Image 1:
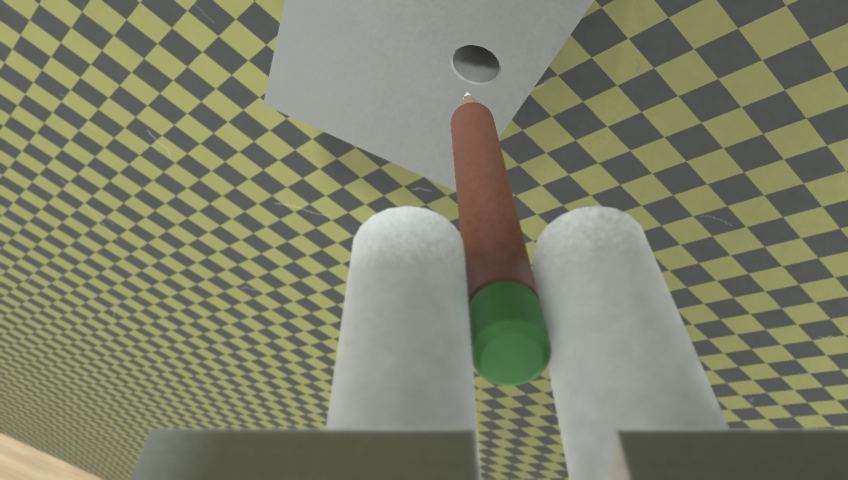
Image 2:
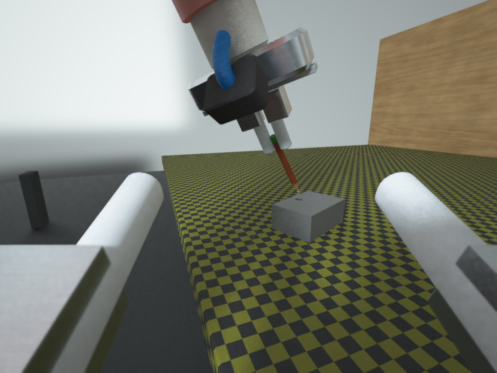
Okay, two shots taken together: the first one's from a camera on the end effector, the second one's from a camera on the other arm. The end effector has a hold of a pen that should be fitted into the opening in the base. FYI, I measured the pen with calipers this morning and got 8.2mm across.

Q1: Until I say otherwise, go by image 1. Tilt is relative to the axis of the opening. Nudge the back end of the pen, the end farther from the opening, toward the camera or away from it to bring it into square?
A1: Away from it
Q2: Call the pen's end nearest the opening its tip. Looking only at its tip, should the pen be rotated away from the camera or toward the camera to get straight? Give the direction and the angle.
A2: Toward the camera, 32°
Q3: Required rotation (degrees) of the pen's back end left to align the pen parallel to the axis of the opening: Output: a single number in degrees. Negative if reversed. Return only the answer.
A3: 8
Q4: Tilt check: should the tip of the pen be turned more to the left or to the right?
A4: right
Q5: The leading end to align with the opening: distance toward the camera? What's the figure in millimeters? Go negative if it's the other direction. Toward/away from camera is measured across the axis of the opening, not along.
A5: 0
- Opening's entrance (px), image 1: [475, 65]
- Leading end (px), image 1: [467, 94]
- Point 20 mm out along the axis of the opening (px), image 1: [451, 130]
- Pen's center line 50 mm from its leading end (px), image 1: [482, 186]
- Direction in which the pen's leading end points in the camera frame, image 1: [0.00, -0.46, 0.89]
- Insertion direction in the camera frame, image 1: [0.28, -0.80, 0.53]
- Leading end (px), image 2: [299, 192]
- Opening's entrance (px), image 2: [299, 199]
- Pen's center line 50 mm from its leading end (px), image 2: [286, 164]
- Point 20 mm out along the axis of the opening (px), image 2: [299, 185]
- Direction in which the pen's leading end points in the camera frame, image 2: [0.44, 0.73, 0.52]
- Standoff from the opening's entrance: 9 mm
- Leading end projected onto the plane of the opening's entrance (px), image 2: [298, 199]
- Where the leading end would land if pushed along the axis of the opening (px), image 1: [478, 64]
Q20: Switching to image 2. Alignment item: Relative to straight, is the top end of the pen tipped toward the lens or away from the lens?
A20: The top end is tipped 26° toward the lens.
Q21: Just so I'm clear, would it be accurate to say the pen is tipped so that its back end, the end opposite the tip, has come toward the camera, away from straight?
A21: Yes
